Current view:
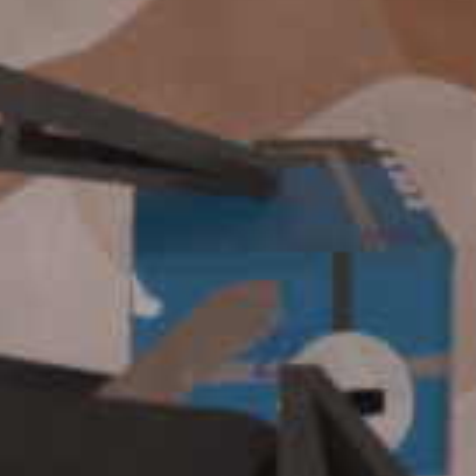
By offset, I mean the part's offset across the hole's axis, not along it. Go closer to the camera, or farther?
Farther.

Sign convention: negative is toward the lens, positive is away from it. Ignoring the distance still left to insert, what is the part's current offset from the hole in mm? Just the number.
-14.5

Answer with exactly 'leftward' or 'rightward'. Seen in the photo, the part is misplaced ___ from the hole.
leftward

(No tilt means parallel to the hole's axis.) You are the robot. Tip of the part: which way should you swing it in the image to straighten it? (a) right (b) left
b
